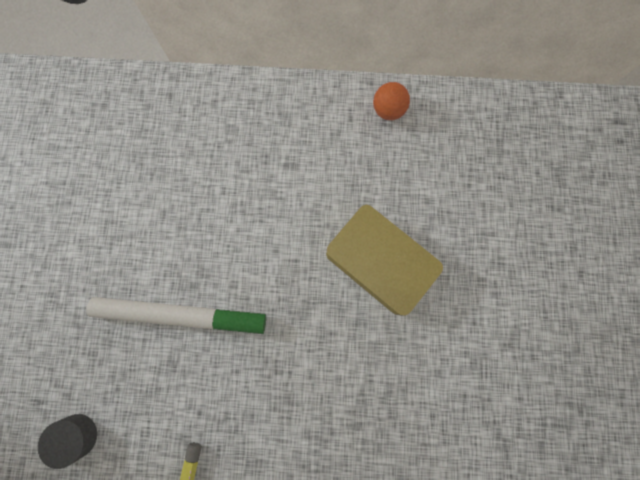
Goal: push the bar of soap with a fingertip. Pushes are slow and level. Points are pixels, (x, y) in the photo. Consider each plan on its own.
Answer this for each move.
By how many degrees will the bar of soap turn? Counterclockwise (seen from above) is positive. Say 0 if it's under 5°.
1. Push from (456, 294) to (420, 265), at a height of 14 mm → 12
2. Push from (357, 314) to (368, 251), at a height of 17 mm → -29
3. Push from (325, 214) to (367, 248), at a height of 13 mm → 0
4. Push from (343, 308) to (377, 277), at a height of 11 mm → 11
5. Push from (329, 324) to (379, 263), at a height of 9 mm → 0
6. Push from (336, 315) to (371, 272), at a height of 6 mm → 0
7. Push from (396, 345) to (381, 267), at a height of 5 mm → 9
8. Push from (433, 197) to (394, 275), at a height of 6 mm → -37
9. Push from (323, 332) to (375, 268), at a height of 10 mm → 0
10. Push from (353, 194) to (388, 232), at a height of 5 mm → -21
